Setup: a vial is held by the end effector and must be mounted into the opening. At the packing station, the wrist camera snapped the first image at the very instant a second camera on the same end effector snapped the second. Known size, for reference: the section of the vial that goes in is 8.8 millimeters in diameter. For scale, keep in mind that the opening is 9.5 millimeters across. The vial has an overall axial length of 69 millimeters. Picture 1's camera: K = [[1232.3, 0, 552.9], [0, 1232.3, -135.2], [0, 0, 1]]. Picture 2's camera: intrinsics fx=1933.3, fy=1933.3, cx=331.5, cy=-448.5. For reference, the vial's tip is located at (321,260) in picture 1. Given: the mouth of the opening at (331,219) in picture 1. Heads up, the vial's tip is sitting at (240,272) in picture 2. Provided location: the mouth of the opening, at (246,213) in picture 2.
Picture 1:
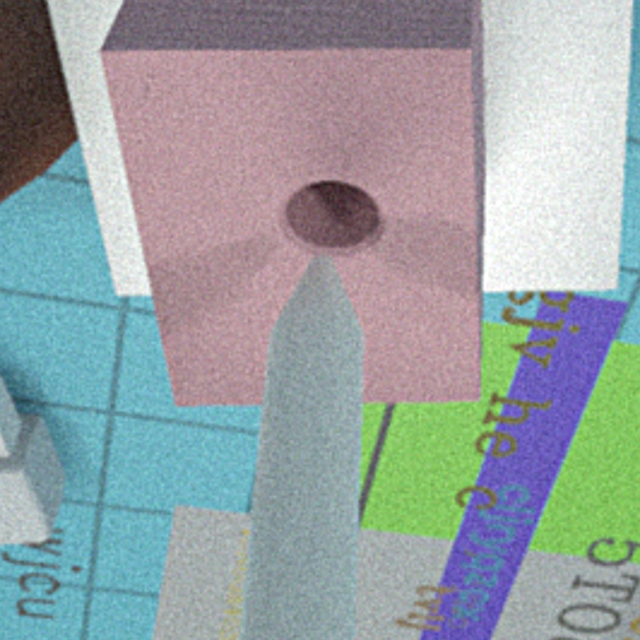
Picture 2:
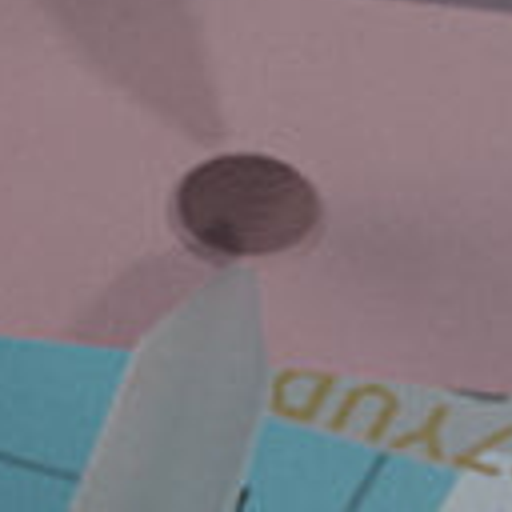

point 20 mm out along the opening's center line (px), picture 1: (301,391)
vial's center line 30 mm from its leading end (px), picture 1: (299,603)
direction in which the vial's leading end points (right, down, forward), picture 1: [-0.08, -0.67, 0.74]
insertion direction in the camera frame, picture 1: [-0.03, -0.50, 0.87]
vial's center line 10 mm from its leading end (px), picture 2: (191,404)
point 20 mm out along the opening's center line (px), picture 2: (221,479)
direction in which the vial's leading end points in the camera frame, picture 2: [0.25, -0.47, 0.84]
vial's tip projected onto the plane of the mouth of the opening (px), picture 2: (246,209)
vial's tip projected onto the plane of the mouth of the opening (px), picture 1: (328,220)
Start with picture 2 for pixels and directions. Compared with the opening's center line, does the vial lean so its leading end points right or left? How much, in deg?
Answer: right, 12°
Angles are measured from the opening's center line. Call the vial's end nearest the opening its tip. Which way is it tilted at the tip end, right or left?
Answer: right
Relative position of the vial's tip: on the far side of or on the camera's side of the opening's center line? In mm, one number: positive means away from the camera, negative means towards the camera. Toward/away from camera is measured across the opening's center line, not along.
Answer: -0.3
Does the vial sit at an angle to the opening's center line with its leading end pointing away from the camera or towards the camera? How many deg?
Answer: towards, 3°
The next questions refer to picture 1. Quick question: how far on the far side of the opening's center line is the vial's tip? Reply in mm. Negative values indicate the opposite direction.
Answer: 0.1
